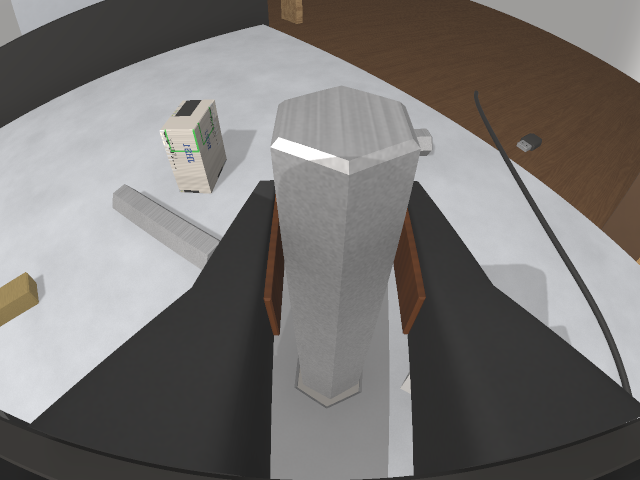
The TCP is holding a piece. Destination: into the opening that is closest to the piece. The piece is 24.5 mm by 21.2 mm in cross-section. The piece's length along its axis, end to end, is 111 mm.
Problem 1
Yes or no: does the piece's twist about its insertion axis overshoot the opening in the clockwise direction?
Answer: No
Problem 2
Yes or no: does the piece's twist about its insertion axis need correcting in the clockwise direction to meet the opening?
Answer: Yes
